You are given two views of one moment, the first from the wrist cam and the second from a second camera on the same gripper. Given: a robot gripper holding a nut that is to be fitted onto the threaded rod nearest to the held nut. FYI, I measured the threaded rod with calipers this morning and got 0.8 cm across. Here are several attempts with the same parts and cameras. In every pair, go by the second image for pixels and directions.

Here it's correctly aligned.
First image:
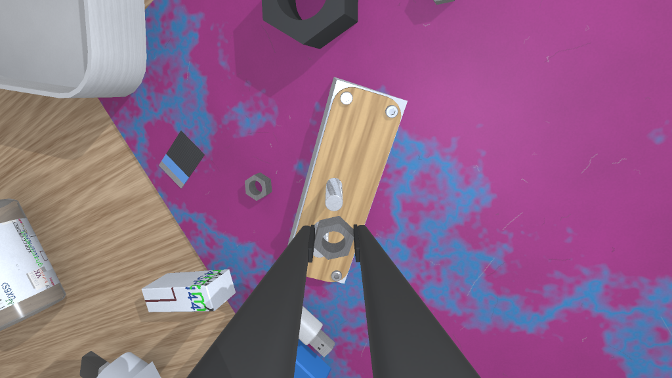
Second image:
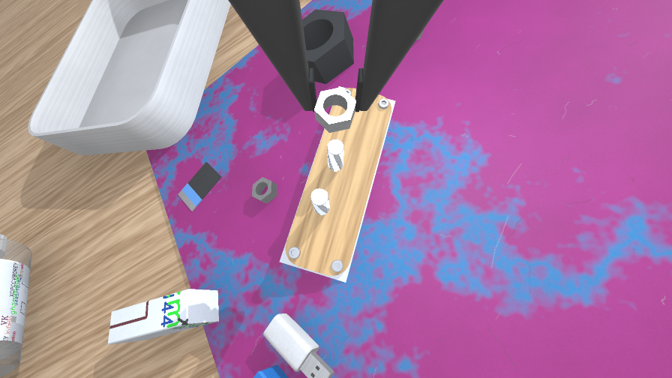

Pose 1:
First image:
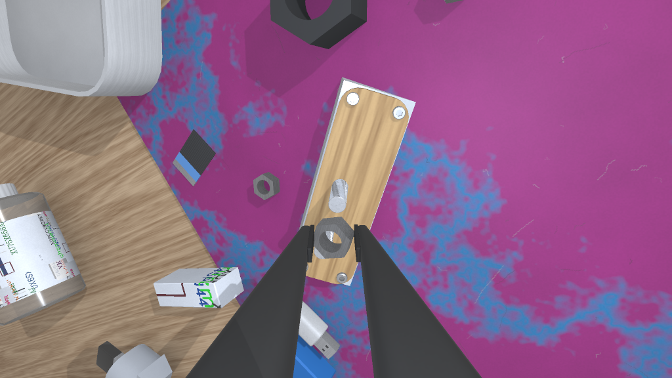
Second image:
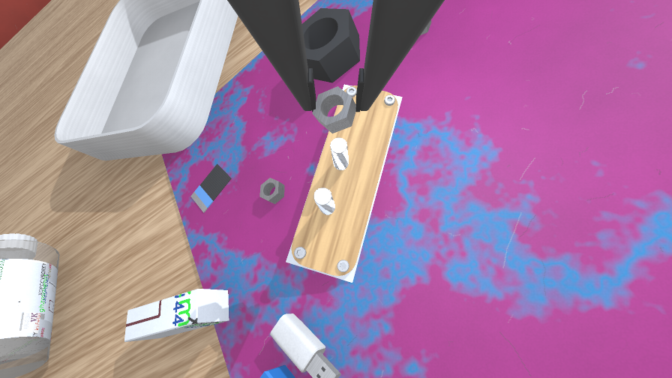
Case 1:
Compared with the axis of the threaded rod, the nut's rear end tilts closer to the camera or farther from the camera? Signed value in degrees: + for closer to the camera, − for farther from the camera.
-2
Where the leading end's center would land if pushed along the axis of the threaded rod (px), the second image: (341, 145)

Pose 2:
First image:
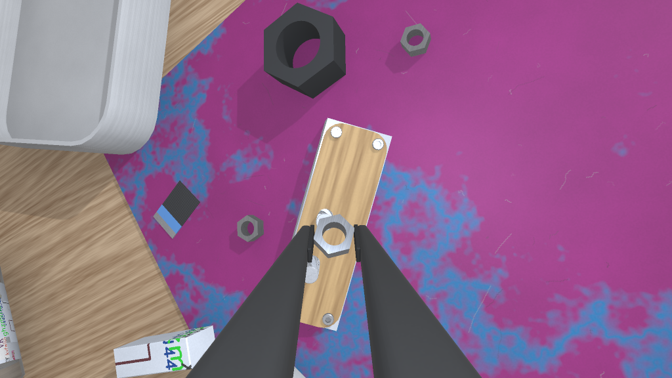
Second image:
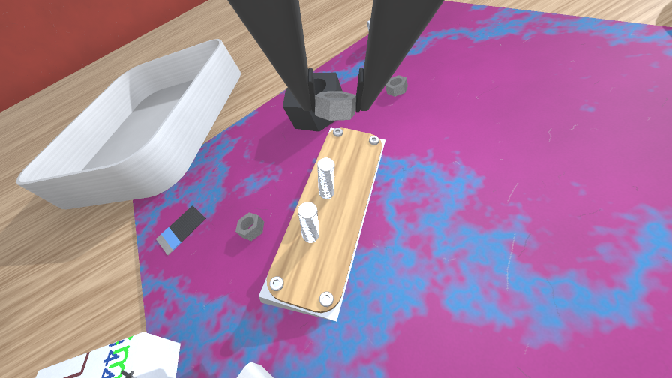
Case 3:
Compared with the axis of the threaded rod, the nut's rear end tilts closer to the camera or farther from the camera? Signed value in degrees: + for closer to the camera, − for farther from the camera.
-25
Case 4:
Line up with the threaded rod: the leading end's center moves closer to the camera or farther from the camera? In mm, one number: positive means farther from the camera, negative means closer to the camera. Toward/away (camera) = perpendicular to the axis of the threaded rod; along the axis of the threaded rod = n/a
2.3
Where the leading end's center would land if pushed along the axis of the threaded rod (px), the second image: (334, 168)

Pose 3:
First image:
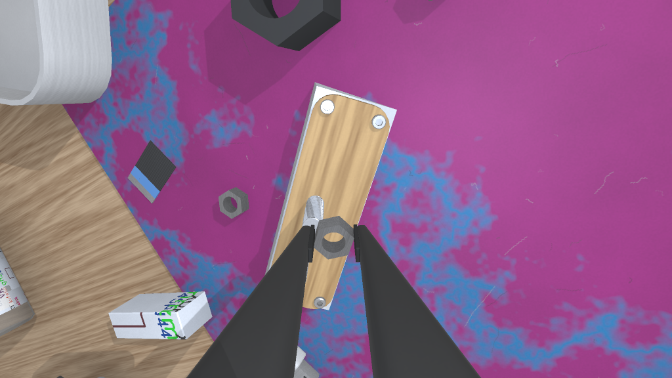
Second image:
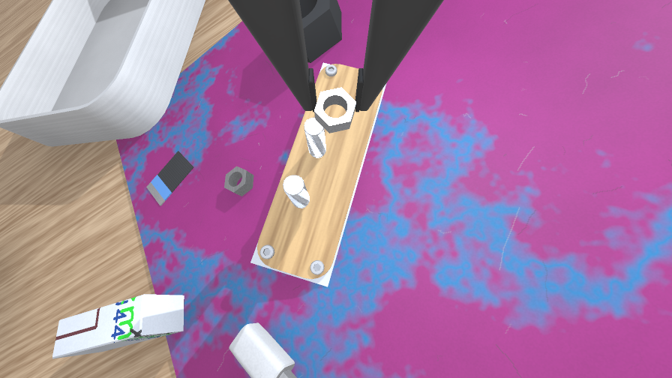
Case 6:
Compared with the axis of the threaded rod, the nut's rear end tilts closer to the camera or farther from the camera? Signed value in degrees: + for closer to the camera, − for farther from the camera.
5
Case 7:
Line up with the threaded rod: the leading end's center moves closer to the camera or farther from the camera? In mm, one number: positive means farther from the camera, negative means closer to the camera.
-0.3
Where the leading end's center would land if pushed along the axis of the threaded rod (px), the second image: (335, 123)

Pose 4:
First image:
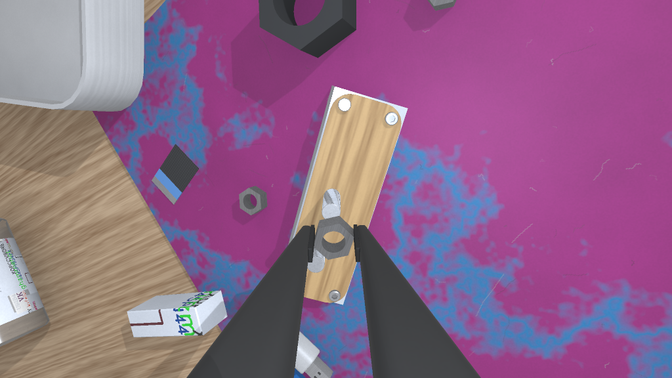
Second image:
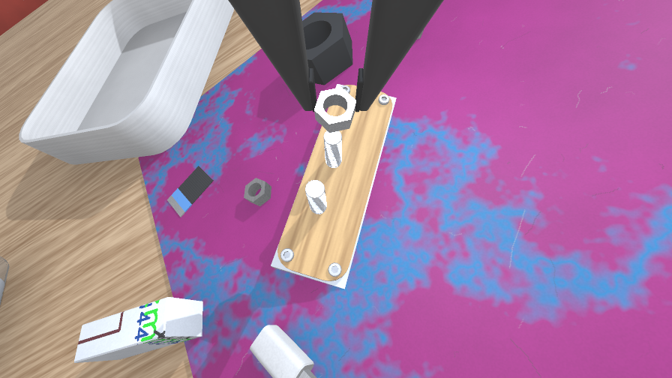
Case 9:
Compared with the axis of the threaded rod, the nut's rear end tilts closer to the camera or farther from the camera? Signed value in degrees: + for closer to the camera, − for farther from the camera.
5
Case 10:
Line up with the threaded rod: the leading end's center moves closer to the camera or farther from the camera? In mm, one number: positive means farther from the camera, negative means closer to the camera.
1.8
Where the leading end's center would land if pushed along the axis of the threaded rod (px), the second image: (335, 140)

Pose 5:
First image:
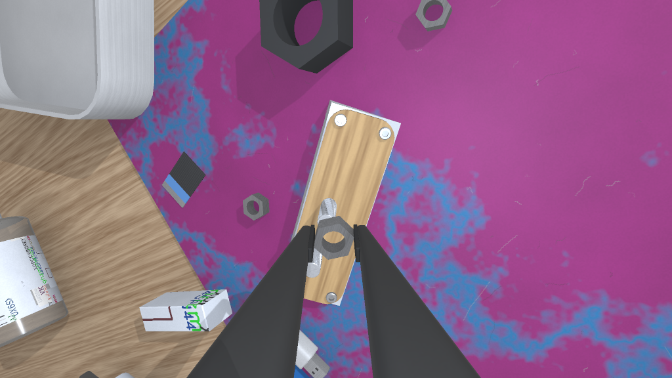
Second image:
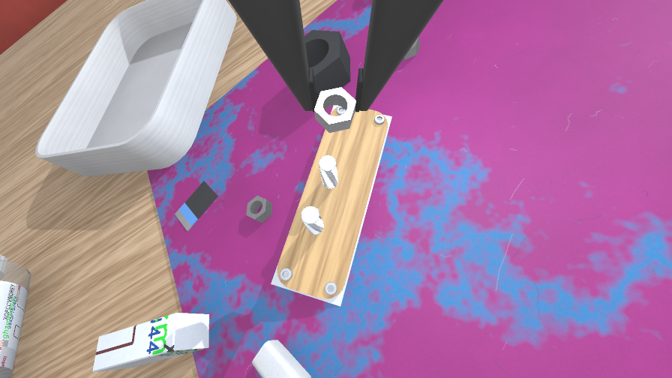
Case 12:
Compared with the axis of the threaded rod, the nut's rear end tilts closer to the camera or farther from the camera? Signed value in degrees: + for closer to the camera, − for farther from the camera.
4
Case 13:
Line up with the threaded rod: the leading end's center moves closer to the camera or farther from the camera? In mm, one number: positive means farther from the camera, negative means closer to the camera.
-6.3
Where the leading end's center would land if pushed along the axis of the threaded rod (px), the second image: (337, 149)
